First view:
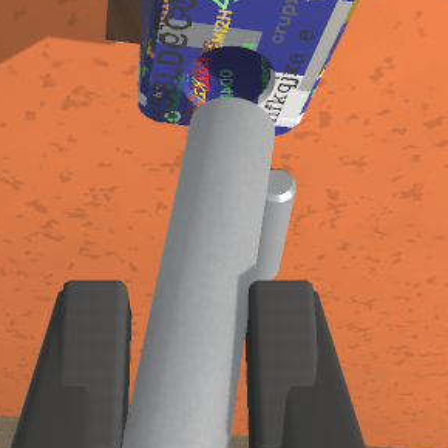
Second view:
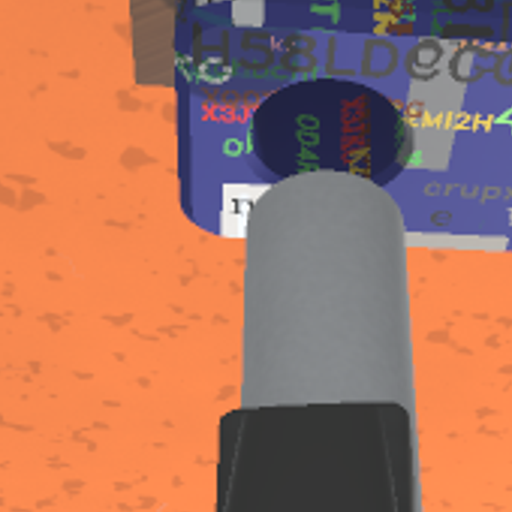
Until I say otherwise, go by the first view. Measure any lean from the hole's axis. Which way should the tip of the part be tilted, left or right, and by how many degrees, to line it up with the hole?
Left, 9 degrees
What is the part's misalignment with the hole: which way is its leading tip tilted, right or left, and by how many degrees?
Right, 9 degrees
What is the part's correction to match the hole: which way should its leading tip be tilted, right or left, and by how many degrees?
Left, 9 degrees
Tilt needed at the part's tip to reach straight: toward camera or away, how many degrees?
Toward, 3°
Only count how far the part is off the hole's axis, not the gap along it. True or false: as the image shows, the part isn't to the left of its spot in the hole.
True
